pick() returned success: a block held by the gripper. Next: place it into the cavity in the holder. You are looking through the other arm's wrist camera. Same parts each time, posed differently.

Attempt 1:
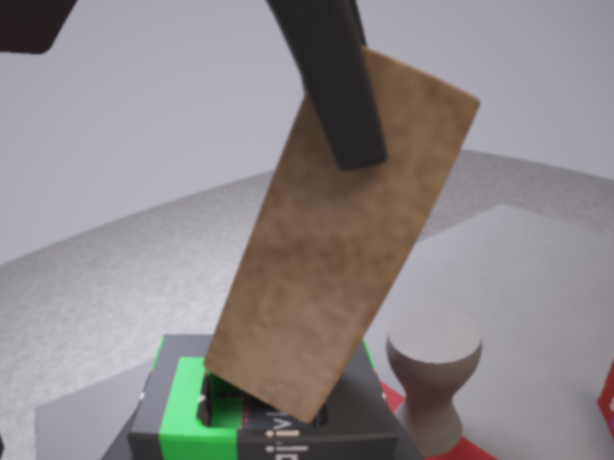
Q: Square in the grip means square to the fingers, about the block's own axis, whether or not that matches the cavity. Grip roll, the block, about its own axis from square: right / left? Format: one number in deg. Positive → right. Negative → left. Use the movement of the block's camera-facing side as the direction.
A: 0
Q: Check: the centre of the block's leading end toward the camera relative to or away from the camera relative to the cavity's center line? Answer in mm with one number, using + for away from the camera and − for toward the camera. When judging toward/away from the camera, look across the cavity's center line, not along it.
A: +0.4
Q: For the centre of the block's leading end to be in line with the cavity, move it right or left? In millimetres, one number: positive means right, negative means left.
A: -3.1
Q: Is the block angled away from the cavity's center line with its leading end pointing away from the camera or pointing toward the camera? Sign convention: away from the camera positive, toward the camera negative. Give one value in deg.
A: +1
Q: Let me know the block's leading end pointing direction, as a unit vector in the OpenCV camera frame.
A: [-0.33, 0.83, 0.45]
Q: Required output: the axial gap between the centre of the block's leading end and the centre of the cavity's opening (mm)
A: 6.8 mm

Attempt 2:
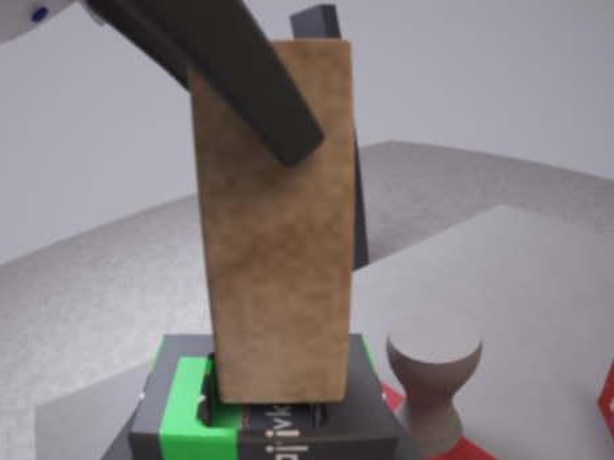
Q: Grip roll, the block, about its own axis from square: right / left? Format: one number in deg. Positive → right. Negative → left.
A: -16
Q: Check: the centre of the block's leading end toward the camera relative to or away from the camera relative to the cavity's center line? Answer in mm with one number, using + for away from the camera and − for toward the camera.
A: +0.4
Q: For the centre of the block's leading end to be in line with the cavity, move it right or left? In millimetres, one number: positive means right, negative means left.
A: -5.6
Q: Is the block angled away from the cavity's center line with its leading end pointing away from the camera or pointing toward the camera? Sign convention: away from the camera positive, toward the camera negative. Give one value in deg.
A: -3
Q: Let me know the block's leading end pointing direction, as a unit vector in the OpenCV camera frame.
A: [0.05, 0.92, 0.40]
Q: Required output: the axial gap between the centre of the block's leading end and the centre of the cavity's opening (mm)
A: 6.1 mm

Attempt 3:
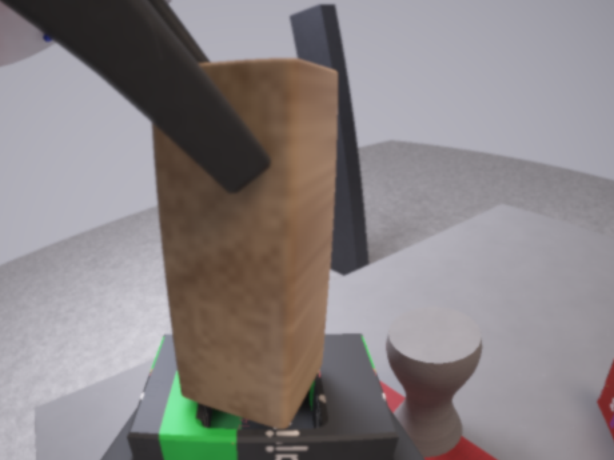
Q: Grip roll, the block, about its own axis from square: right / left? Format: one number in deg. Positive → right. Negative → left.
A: -24
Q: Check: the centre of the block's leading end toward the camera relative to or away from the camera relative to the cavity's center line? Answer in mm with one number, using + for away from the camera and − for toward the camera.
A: -0.1
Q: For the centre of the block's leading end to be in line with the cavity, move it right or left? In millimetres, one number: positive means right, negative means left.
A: +2.1
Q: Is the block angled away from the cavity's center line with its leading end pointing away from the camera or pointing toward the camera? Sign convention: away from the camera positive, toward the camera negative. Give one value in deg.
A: 0
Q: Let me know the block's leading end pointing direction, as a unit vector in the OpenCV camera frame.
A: [0.01, 0.90, 0.44]
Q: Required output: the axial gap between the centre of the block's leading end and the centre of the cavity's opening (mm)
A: 2.3 mm

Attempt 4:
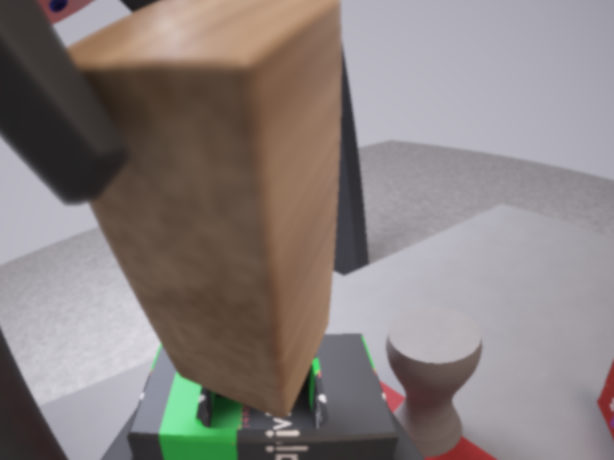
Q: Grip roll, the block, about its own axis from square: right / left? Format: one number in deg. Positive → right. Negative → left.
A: +2
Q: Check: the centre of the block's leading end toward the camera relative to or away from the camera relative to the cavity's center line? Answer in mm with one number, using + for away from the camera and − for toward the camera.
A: -1.6
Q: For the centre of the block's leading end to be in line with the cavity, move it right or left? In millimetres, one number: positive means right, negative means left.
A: +1.9
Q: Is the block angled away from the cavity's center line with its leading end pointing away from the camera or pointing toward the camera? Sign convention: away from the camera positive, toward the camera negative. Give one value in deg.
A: +25
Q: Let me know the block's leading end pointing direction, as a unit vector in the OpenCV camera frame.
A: [0.10, 0.62, 0.78]
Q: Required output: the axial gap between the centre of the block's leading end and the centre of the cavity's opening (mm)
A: 14.4 mm

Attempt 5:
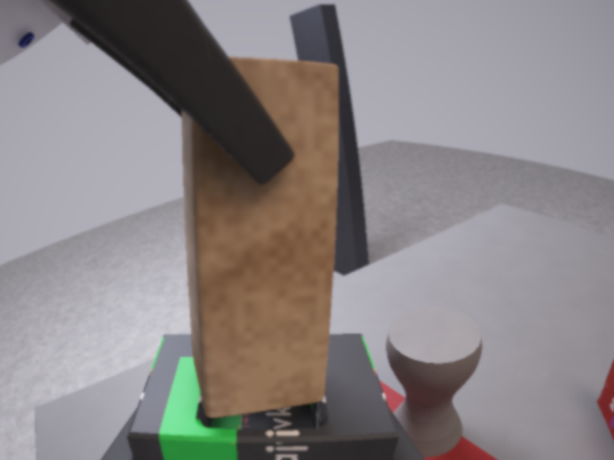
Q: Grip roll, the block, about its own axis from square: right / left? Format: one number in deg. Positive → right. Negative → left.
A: 0
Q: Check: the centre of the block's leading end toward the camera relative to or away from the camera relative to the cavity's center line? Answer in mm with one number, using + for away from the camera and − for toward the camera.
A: -0.3
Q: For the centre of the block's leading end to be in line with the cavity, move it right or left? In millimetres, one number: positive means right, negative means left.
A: +2.4
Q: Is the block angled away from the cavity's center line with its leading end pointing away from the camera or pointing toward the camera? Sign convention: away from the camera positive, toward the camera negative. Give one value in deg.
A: -7
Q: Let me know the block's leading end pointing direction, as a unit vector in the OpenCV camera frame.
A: [0.01, 0.94, 0.33]
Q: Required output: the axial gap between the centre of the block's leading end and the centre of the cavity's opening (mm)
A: 2.5 mm

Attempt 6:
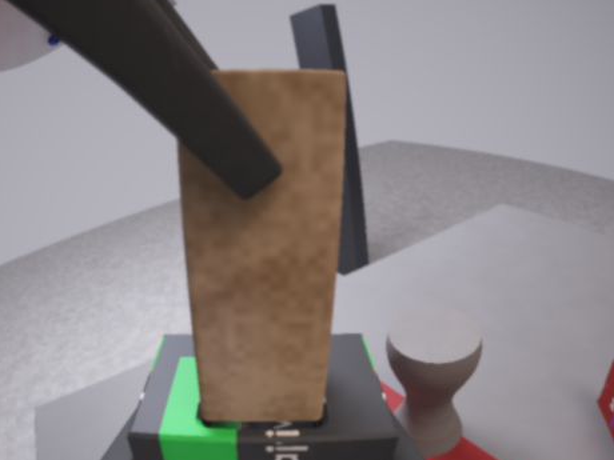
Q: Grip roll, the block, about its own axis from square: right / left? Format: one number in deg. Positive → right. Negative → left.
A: 0
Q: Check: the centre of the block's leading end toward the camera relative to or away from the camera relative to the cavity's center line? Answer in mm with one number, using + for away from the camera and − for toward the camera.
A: 0.0
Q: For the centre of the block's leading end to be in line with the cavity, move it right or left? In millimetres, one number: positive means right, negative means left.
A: 0.0
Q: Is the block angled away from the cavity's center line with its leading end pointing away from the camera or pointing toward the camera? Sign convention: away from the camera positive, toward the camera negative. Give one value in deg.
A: 0
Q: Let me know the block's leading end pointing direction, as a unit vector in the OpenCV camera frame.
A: [0.01, 0.90, 0.44]
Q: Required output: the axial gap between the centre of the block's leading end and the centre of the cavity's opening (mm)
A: 0.6 mm

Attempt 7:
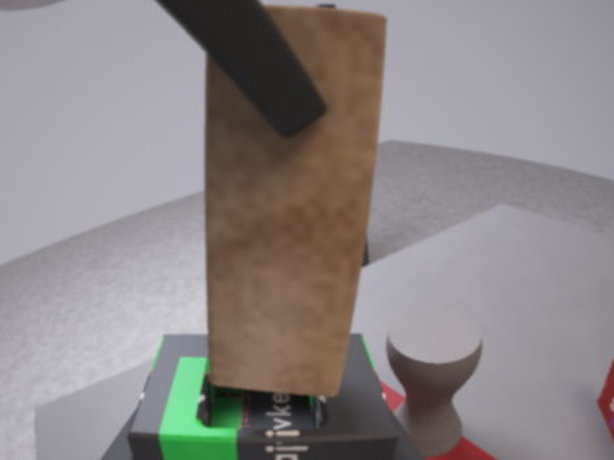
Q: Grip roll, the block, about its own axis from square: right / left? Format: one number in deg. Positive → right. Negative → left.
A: -6
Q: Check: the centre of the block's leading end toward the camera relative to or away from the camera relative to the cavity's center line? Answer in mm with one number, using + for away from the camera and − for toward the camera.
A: -1.5
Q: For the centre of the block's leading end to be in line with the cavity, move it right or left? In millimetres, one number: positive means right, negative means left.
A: -4.3
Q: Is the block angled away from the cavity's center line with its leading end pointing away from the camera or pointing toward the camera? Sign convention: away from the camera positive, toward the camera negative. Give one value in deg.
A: +1
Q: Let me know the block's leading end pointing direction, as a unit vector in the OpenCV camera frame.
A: [-0.03, 0.89, 0.46]
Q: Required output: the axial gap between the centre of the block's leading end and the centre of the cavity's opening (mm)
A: 12.3 mm

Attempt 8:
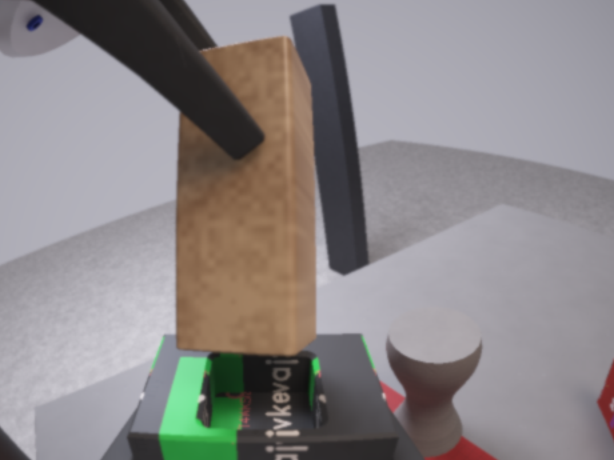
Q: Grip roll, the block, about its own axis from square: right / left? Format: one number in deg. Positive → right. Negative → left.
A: -17
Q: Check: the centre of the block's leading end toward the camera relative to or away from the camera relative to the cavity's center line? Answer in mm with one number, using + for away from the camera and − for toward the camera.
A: +2.4
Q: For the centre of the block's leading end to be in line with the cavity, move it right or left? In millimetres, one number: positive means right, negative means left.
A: +2.9
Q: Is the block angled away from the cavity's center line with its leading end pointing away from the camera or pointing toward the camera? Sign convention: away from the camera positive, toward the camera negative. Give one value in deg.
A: -26
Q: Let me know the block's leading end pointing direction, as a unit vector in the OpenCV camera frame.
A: [0.00, 1.00, 0.01]
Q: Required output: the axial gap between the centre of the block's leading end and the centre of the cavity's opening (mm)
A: 12.8 mm
